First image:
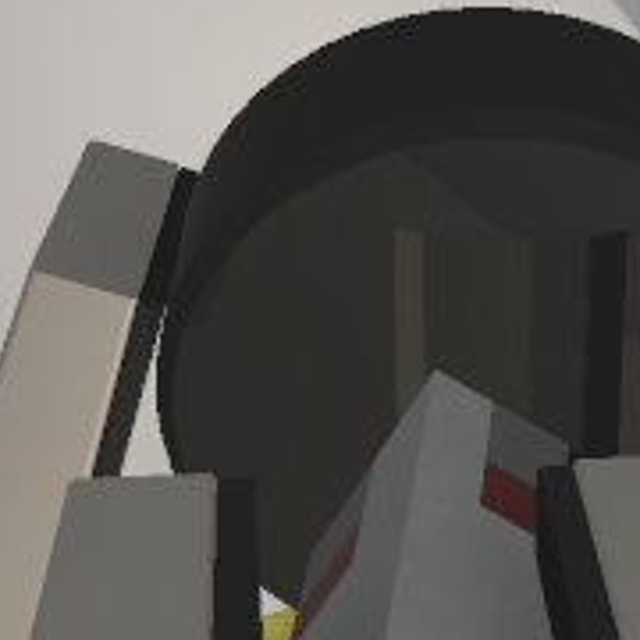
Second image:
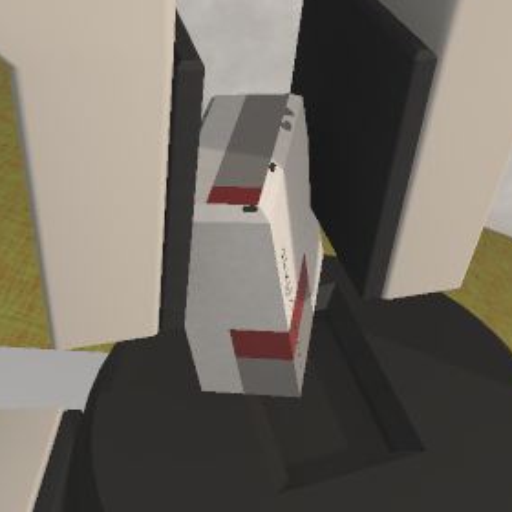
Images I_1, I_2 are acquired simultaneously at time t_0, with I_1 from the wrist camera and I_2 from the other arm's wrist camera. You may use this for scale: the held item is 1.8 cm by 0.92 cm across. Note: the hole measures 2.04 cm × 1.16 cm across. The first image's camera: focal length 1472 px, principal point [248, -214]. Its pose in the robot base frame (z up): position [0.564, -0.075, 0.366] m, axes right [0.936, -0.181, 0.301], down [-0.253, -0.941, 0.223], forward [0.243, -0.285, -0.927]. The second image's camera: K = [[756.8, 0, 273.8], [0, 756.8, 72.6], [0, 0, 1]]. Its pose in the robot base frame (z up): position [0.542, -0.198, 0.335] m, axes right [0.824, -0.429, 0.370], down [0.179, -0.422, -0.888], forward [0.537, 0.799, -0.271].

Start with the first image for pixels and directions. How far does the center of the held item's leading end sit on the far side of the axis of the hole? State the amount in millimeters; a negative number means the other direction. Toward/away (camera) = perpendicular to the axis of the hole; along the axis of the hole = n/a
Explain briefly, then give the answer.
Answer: The first image: leading end at [437, 489], hole at [508, 376]
The second image: leading end at [269, 323], hole at [311, 372]
Let g be the gap along the axis, d the offset away from the first image's camera, and s the offset to the right in the first image
s ≈ -5.4 mm
In the first image it looks 6.5 mm out along the axis: 0.65 g + 0.76 d + 0.03 s = 6.5
In the second image it looks 4.2 mm out along the axis: 0.65 g - 0.68 d + 0.35 s = 4.2
Solving: g = 9.8 mm, d = 0.4 mm
=> 0.4

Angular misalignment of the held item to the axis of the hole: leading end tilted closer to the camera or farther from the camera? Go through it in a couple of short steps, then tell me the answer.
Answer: Leading end at [437, 489]
10 mm back along its center line: [415, 617]
If it were straight, that would be at [443, 622]
The difference has a component of 4.2 px closer to the camera
At about 13.22 px/mm, that's 4.2 / 13.22 = 0.3 mm
Its tail end leans asin(0.3 / 10) = 2° that way, so its leading end points farther from the camera
=> farther

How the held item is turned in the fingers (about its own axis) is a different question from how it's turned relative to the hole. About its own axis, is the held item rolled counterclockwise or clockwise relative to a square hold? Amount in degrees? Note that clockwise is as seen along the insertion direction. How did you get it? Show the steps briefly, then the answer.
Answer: Across its leading end, its midline runs from [387, 461] to [487, 518]
Square in the fingers, that would run from [381, 481] to [493, 498]
So it's rolled about 28° clockwise
=> 28° clockwise

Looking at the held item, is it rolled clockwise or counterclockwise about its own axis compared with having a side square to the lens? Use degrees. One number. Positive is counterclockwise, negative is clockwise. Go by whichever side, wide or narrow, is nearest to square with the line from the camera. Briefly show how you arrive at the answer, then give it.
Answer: Across its leading end, its midline runs from [387, 461] to [487, 518]
Square to the camera, that would run from [381, 475] to [493, 504]
So it's rolled about 20° clockwise
=> -20

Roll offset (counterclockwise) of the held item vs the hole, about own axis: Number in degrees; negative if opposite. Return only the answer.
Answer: -28
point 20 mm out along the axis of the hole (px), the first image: [536, 619]
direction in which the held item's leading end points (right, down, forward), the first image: [0.24, -0.30, 0.92]
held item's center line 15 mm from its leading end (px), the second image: [247, 209]
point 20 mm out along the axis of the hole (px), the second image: [321, 231]
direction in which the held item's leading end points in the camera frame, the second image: [0.13, 0.86, 0.49]
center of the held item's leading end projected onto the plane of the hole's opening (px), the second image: [266, 389]
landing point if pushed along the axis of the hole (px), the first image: [432, 382]

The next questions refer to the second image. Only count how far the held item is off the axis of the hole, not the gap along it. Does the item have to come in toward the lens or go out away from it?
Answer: out

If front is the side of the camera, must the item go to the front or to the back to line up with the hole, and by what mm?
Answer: To the back, 2.6 mm.

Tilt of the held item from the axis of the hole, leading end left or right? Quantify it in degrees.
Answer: 9° right

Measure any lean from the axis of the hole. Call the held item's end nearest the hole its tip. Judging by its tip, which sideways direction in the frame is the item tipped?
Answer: Right
